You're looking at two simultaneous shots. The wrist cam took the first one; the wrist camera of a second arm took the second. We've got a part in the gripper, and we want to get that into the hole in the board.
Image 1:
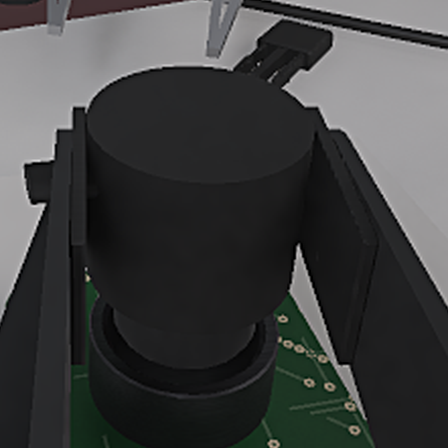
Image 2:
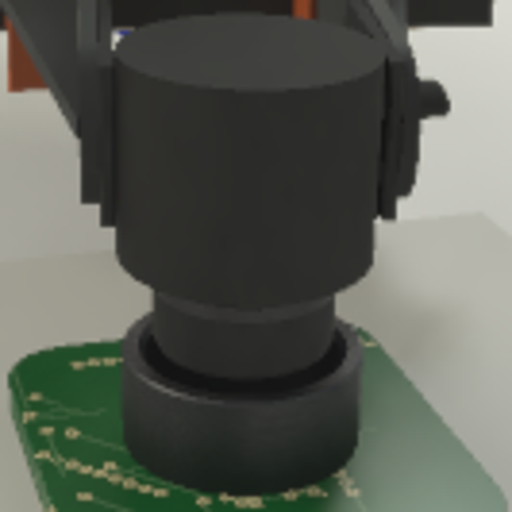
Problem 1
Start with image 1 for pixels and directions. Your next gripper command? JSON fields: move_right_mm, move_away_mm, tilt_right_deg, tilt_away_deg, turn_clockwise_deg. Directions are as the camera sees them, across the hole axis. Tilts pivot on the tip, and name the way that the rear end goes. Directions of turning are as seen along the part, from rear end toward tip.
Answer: {"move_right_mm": 0.0, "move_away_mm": 0.0, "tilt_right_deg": 0, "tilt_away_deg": 0, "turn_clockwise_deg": 0}
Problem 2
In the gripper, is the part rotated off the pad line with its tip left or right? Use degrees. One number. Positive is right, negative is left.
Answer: 0
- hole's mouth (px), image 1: (183, 322)
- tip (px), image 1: (183, 318)
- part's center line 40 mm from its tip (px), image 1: (198, 125)
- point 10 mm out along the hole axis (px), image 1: (186, 279)
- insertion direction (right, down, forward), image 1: [0.00, 0.86, 0.51]
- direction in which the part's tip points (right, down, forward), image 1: [0.00, 0.86, 0.51]
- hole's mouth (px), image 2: (242, 344)
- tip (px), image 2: (242, 337)
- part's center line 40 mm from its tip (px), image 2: (249, 58)
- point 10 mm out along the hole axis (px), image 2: (244, 278)
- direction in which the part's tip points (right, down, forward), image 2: [-0.02, 0.93, 0.37]
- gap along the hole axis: 1 mm
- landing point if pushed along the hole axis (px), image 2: (242, 344)
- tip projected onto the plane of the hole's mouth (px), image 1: (183, 322)
